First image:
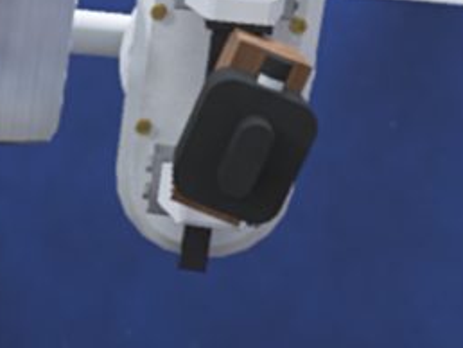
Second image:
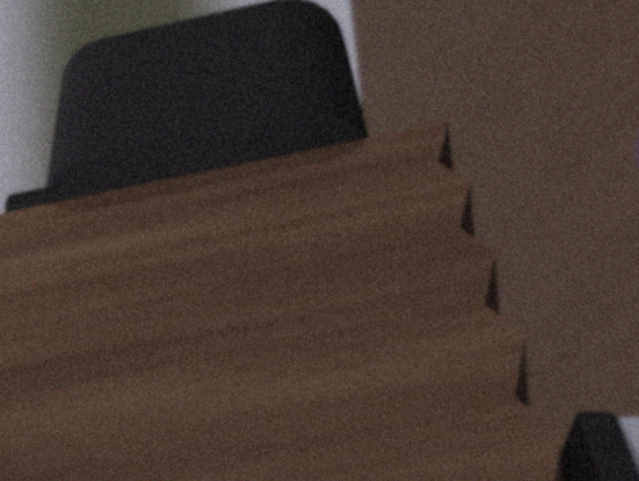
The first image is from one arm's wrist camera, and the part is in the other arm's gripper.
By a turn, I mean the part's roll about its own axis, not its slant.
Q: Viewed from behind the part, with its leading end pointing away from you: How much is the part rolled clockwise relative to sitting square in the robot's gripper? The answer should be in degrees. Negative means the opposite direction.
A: -15.3

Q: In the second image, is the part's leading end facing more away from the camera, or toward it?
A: away

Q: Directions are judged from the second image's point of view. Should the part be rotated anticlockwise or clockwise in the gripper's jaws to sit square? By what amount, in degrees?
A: 15.3 deg clockwise

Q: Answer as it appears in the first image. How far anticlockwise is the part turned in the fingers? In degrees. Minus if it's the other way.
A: -15.3
